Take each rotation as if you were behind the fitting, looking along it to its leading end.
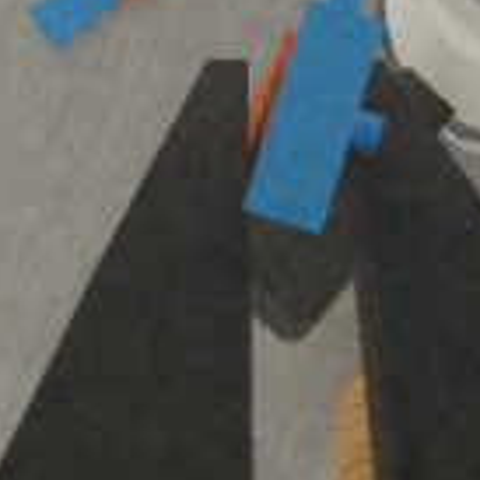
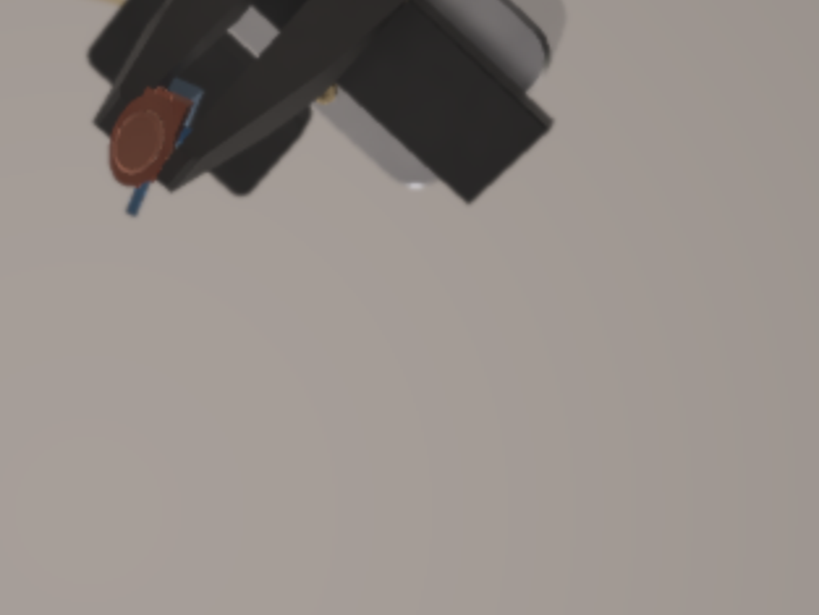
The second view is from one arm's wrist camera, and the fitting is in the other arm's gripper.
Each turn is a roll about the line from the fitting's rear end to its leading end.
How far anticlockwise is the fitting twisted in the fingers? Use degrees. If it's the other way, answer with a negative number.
-18
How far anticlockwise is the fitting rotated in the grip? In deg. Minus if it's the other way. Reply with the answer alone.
-18
